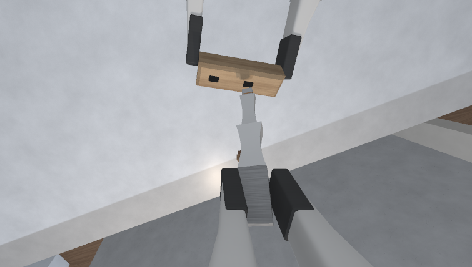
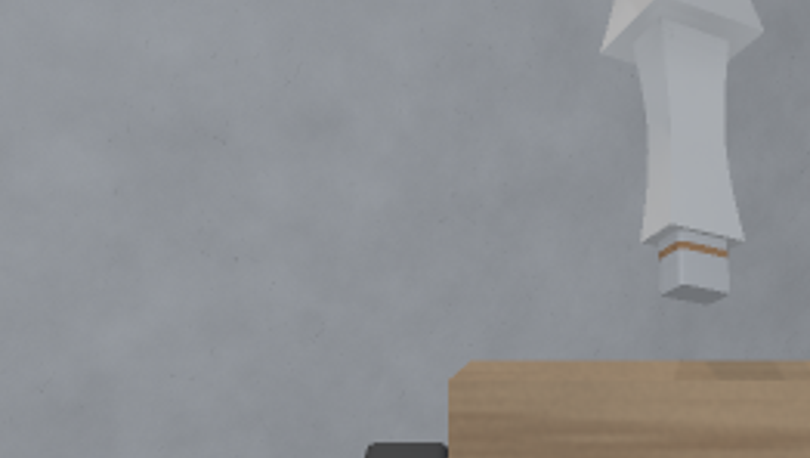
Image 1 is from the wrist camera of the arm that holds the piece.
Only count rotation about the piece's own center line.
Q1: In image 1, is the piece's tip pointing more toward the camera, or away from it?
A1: away

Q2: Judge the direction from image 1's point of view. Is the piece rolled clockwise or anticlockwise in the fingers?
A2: anticlockwise

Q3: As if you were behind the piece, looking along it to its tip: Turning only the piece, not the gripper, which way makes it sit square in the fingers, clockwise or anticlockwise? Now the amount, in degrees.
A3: 19 deg clockwise

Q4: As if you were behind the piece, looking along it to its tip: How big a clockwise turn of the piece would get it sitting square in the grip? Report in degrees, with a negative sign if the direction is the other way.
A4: 19

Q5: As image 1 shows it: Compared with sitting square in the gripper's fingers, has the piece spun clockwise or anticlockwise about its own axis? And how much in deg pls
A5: 19 deg anticlockwise
